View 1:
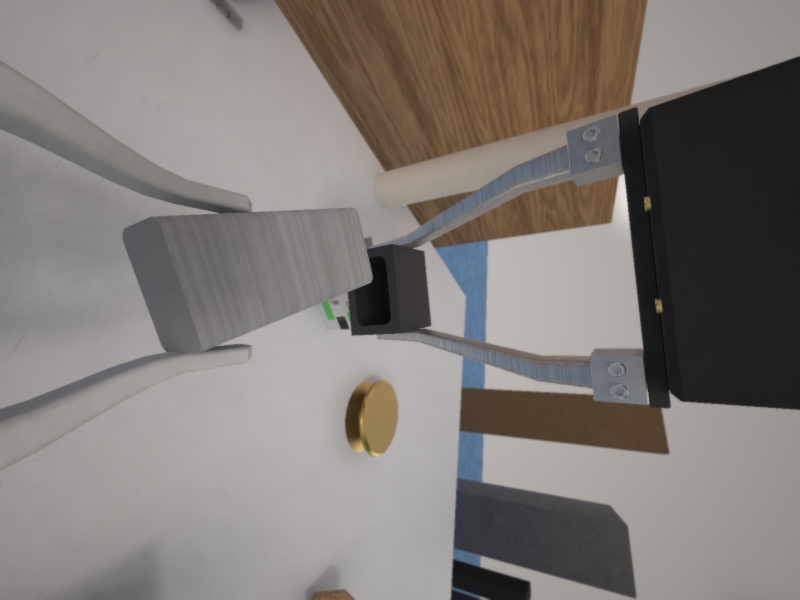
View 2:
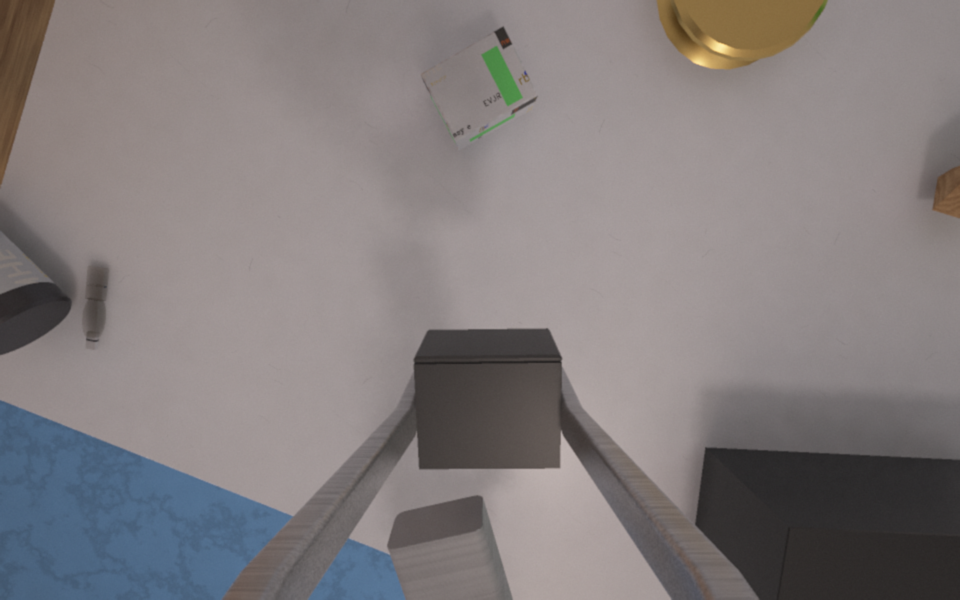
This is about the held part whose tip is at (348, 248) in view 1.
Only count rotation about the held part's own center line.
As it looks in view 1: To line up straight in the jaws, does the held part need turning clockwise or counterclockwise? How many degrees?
clockwise, 5°

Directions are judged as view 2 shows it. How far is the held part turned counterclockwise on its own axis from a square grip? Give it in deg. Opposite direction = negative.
-5

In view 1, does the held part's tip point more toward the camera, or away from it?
away

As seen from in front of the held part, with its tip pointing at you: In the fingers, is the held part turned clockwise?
yes

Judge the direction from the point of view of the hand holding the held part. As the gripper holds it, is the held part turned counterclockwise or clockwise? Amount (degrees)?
counterclockwise, 5°
